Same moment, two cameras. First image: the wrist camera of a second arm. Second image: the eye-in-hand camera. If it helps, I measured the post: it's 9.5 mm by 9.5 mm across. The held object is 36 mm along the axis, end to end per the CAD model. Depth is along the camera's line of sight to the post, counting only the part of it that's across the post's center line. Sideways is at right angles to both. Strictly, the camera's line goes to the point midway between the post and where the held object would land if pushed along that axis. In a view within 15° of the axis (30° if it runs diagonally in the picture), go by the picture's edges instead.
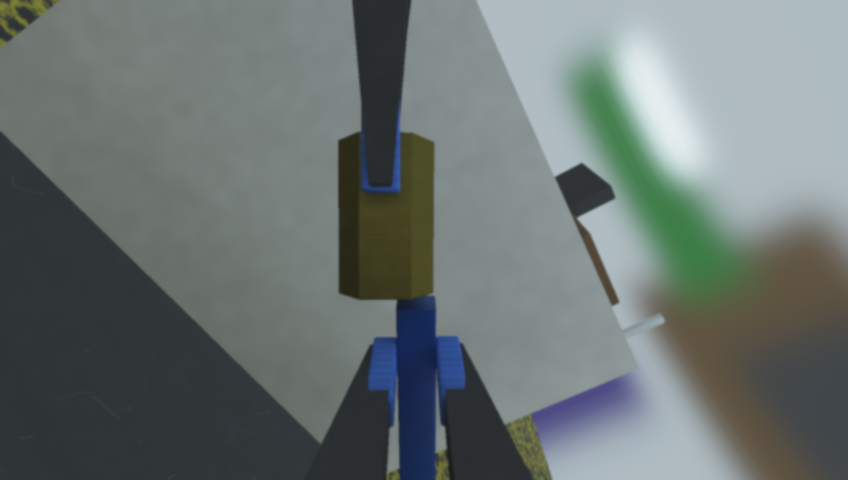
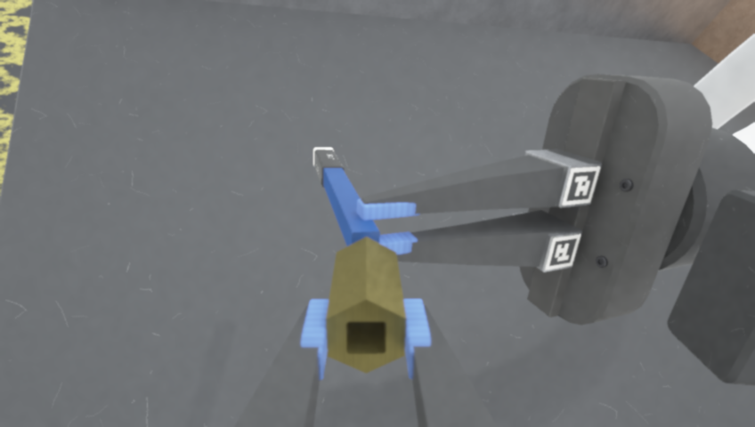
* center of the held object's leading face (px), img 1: (386, 293)
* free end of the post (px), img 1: (416, 302)
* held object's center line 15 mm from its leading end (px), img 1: (386, 231)
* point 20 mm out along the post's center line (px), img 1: (415, 221)
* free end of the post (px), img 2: (365, 244)
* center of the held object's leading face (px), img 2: (366, 267)
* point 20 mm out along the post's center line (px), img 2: (380, 275)
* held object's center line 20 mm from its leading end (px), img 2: (366, 300)
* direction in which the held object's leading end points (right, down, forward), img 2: [-0.03, -0.39, 0.92]
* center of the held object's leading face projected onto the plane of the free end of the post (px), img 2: (364, 263)
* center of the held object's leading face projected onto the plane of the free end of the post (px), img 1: (386, 302)
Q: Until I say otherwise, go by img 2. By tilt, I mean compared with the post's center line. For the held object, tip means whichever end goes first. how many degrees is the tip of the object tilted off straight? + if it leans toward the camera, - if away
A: -6°
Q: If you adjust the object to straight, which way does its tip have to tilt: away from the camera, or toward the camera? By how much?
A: Toward the camera, 6 degrees
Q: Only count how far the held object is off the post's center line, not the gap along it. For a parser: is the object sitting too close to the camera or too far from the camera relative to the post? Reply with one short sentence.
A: It is too far from the camera.
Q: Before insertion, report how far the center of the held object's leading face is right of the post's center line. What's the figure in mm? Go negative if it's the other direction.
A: -2.8
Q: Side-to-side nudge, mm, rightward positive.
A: 2.8 mm
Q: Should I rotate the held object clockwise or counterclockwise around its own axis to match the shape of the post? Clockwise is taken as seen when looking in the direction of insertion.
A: clockwise
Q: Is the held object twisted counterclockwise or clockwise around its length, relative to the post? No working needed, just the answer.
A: counterclockwise
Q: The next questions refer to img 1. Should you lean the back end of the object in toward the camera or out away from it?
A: toward
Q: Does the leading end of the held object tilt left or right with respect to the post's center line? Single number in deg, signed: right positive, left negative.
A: -1
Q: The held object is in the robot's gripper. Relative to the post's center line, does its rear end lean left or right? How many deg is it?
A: right, 1°
